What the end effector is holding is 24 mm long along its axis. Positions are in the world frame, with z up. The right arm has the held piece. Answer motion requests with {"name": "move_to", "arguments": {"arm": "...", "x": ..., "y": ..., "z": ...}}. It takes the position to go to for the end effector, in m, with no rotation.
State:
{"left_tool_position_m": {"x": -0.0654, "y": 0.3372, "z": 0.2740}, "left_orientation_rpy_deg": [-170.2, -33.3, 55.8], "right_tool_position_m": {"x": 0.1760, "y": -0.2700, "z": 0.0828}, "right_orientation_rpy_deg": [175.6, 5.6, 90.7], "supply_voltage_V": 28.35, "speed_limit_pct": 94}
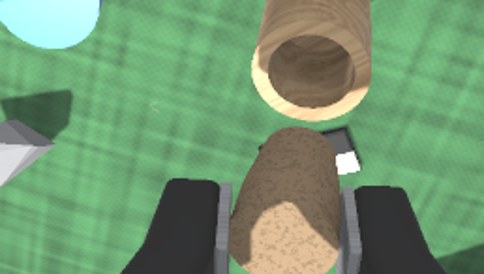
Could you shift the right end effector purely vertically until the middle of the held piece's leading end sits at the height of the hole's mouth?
{"name": "move_to", "arguments": {"arm": "right", "x": 0.1760, "y": -0.2700, "z": 0.0594}}

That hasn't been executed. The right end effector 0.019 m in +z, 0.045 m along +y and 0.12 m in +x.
{"name": "move_to", "arguments": {"arm": "right", "x": 0.2960, "y": -0.2250, "z": 0.1018}}
